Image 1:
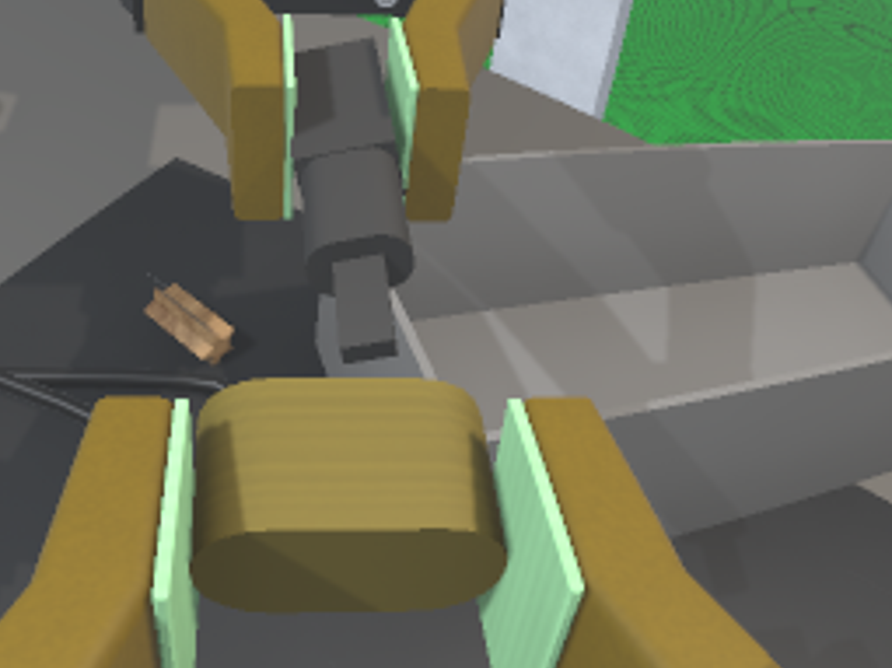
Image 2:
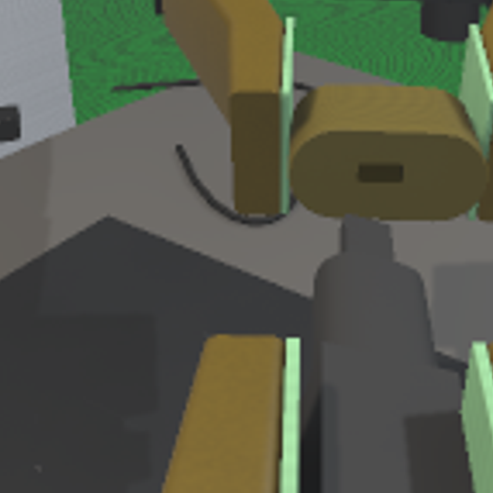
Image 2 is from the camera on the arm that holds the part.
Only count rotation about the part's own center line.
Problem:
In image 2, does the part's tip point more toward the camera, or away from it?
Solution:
Away

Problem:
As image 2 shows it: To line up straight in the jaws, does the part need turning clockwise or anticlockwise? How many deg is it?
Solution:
Anticlockwise, 14 degrees

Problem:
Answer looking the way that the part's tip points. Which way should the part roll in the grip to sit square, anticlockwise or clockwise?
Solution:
Anticlockwise

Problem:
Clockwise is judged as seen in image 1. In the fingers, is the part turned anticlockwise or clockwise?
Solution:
Anticlockwise
